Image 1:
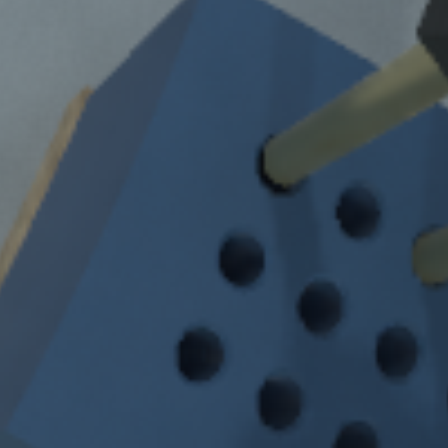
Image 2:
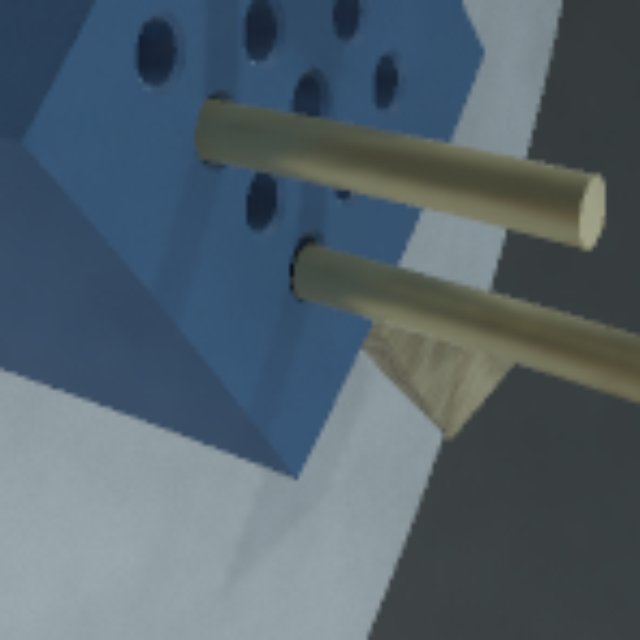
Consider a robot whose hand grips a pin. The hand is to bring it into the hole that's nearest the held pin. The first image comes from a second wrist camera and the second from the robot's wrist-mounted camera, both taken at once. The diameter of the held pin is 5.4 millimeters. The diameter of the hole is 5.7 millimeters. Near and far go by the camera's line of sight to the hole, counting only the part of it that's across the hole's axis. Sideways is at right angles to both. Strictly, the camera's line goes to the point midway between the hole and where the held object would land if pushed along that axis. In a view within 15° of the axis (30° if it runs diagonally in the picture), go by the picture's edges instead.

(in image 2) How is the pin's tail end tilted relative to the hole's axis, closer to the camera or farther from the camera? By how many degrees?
0°

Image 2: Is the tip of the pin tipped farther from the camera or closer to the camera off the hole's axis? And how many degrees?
0°
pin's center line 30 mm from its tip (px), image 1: (395, 93)
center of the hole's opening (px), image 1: (282, 165)
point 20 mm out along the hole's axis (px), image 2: (484, 315)
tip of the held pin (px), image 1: (284, 160)
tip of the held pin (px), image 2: (307, 271)
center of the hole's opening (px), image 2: (308, 266)
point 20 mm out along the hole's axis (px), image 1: (351, 123)
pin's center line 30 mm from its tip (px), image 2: (578, 350)

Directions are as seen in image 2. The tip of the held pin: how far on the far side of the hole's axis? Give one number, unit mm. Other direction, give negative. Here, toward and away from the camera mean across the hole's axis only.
0
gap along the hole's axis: 0 mm
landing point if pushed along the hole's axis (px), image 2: (306, 271)
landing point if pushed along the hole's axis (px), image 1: (284, 160)
